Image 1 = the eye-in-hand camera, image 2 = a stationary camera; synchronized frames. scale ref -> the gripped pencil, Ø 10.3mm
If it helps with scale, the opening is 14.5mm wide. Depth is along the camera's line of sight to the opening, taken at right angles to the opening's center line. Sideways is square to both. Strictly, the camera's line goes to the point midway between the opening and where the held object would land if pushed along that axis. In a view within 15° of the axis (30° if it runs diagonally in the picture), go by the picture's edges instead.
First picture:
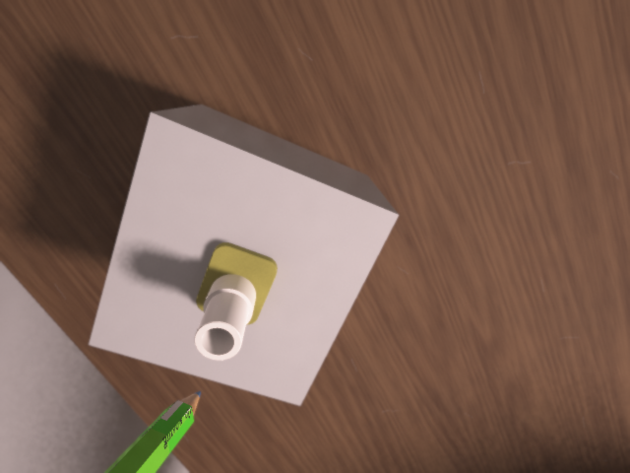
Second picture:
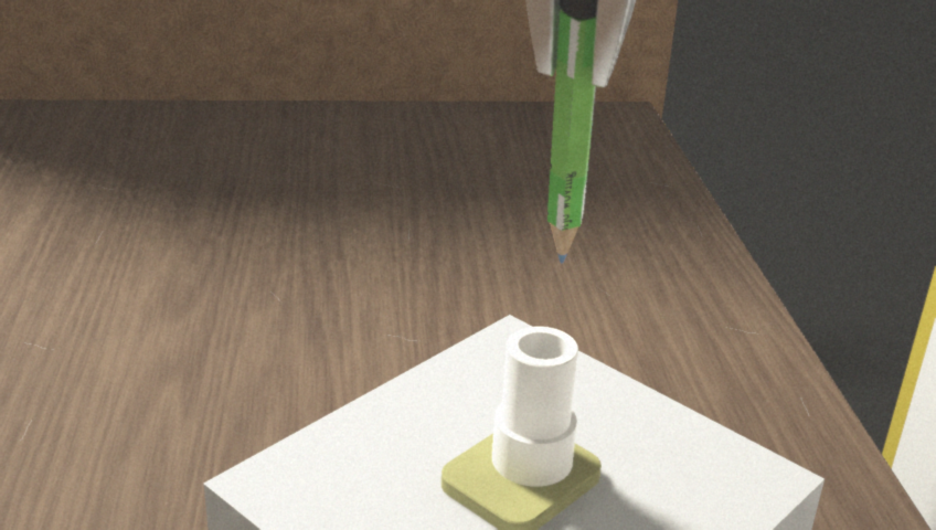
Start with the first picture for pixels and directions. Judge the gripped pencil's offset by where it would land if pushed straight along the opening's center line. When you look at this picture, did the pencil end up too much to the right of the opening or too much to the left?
left

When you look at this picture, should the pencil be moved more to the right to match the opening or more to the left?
right

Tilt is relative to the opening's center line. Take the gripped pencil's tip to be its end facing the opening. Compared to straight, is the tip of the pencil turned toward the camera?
No

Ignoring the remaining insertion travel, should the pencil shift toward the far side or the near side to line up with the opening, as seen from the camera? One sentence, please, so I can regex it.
It should shift toward the near side.

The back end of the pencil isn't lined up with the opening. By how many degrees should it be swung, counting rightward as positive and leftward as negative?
+11.3°
